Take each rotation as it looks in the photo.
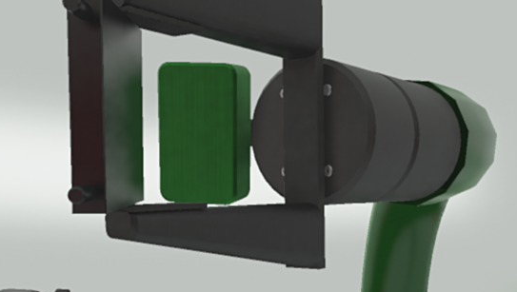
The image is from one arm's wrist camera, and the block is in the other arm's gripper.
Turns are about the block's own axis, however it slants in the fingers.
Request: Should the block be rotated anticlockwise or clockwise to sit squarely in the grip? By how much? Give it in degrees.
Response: 1° anticlockwise
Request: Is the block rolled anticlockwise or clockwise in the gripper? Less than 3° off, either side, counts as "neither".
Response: neither
